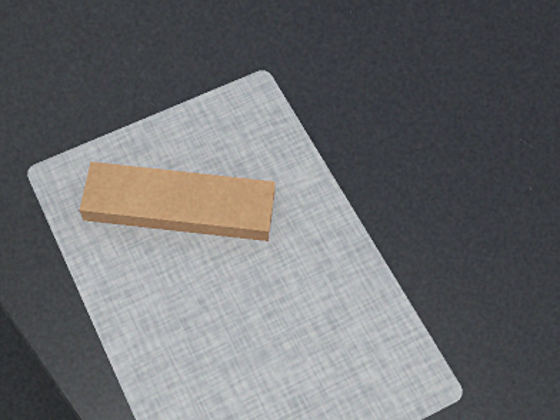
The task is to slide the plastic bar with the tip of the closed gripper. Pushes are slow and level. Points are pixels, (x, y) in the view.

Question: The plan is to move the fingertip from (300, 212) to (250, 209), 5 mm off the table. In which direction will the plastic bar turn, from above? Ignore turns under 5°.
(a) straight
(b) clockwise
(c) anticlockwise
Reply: a
